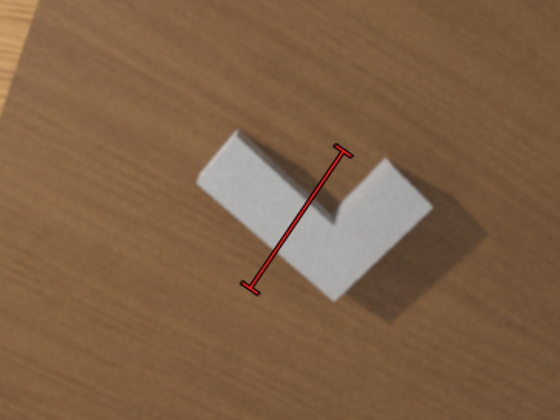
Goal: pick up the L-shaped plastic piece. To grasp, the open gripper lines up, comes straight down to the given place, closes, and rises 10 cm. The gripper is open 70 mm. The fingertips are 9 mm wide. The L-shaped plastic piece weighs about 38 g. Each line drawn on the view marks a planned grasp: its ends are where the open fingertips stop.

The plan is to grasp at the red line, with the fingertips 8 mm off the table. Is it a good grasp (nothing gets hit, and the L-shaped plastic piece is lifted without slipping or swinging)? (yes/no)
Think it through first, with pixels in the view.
Open fingertips: [250, 288] and [343, 151]
Way in: clear.
The fingers overlap it by 9 mm from their tips.
Width at the pads: 24 mm
Once gripped, the pads press on it about 10° from head-on.
Weight: about 38 g
Center of mass: [315, 216], 9 mm horizontally from the middle of where it's gripped
The pads can hold that.
Answer: yes
